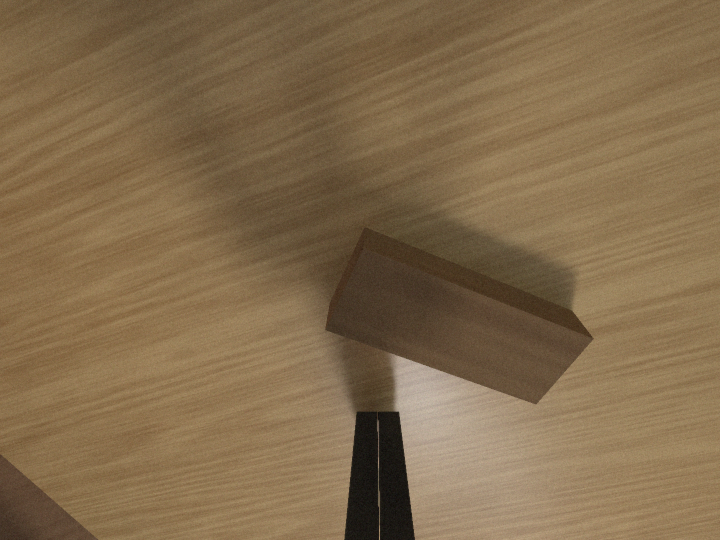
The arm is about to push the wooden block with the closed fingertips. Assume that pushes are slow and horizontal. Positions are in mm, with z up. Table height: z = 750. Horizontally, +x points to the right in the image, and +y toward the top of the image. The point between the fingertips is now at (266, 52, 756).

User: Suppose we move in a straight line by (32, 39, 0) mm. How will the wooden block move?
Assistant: It slides, and turns counterclockwise by about 35° (seen from above).

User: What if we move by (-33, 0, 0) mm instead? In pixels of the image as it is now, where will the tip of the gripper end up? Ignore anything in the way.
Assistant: (272, 429)

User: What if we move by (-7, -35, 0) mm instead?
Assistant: (355, 500)

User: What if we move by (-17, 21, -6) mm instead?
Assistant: (322, 364)

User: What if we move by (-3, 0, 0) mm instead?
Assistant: (368, 431)

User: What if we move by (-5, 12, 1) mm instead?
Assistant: (360, 405)
